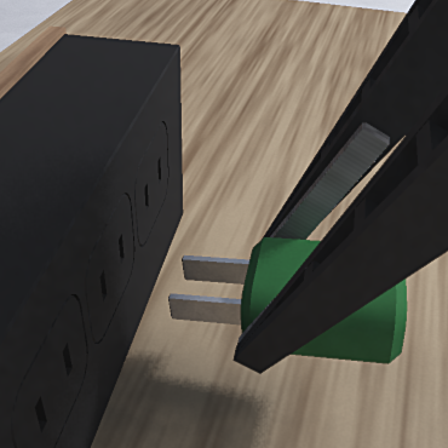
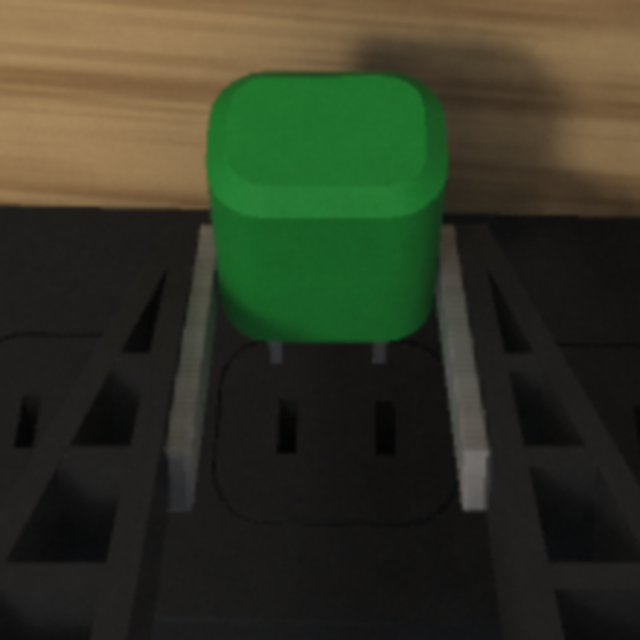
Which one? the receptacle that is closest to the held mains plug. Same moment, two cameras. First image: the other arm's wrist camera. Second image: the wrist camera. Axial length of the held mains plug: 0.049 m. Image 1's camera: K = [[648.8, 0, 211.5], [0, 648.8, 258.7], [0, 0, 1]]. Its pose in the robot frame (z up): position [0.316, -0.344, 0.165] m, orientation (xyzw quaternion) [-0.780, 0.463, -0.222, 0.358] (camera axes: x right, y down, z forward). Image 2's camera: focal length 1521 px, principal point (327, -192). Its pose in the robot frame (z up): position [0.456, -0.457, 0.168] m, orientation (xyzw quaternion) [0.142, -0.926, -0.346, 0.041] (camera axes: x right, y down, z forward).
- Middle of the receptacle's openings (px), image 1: (112, 266)
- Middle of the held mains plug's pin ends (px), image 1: (176, 286)
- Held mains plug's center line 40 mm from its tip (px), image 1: (360, 300)
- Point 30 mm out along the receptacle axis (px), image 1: (246, 286)
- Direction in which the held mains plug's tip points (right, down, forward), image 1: [-0.98, -0.07, 0.20]
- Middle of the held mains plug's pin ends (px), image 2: (327, 340)
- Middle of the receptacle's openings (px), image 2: (336, 427)
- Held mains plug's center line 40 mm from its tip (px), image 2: (326, 173)
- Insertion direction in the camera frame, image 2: [0.00, 0.76, 0.65]
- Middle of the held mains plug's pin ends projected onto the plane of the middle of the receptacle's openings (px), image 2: (327, 396)
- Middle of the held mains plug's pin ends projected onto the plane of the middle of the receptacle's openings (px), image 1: (115, 277)
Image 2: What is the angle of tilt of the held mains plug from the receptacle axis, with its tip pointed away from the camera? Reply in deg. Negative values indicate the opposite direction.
5.1
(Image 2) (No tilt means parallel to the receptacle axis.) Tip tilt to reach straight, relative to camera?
5.1° toward the camera.
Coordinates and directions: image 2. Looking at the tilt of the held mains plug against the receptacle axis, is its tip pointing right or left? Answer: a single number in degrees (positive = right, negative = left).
0.1
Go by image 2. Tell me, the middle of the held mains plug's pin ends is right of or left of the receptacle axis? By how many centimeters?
Left, 0.12 cm
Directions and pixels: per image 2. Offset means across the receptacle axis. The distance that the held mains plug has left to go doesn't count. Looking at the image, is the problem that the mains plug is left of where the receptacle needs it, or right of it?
It's left of it.
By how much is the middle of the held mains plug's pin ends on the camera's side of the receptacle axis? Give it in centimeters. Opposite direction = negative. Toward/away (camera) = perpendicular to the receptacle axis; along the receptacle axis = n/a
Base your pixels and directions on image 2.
-0.41
